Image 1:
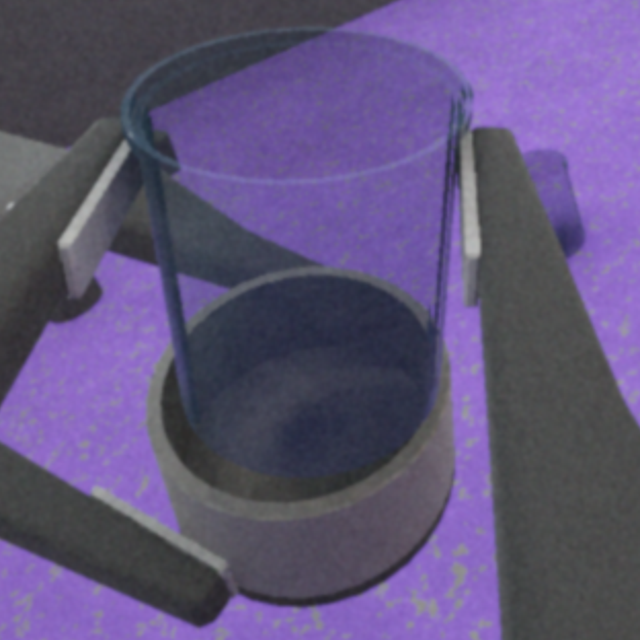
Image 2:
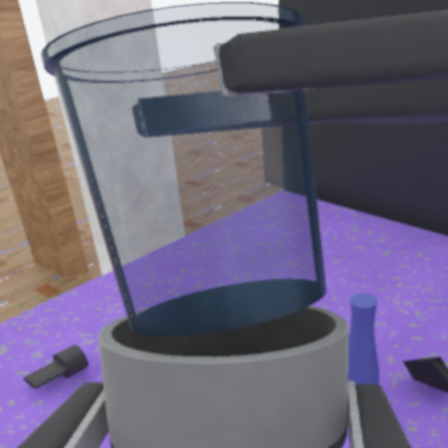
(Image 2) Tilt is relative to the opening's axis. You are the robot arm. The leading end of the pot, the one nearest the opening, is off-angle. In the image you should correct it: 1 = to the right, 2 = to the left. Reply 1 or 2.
2

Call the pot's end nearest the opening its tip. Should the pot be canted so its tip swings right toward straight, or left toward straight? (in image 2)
Left

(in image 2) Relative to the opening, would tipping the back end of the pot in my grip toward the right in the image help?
Yes

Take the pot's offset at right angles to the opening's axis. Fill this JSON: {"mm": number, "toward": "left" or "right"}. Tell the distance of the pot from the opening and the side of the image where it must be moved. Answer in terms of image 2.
{"mm": 1, "toward": "left"}

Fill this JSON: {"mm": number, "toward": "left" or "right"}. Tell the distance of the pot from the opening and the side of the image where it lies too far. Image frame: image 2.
{"mm": 1, "toward": "right"}

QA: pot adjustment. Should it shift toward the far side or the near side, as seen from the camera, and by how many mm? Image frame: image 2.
Near side, 4 mm
